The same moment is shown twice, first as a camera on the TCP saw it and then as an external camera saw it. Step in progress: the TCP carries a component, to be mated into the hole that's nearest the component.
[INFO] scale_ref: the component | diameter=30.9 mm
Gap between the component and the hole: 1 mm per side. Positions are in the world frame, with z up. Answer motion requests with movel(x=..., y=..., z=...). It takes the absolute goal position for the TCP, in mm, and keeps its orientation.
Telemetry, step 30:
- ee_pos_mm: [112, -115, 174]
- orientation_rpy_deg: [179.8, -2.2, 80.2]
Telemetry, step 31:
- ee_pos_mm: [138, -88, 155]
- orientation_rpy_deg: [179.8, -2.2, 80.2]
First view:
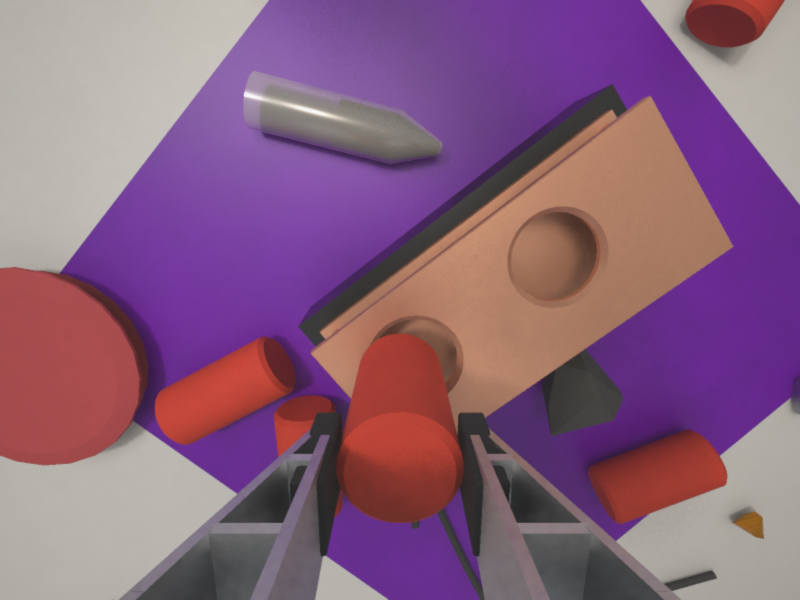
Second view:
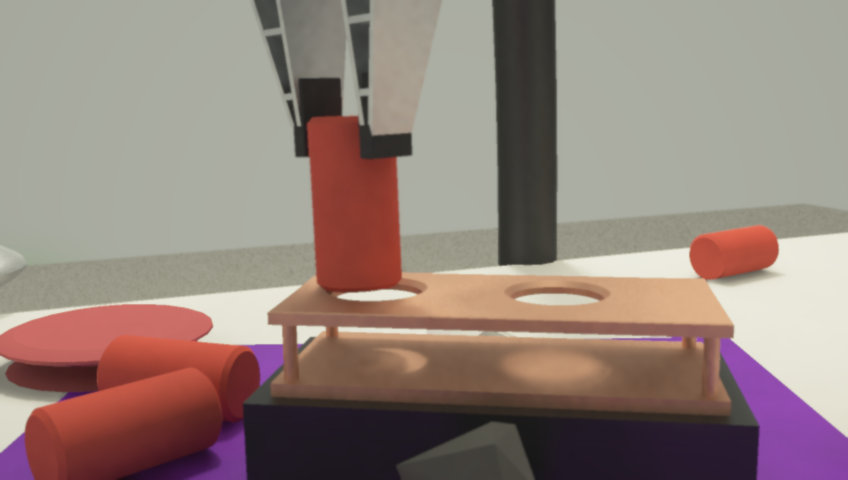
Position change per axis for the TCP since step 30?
[26, 27, -19]
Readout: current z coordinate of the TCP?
155 mm
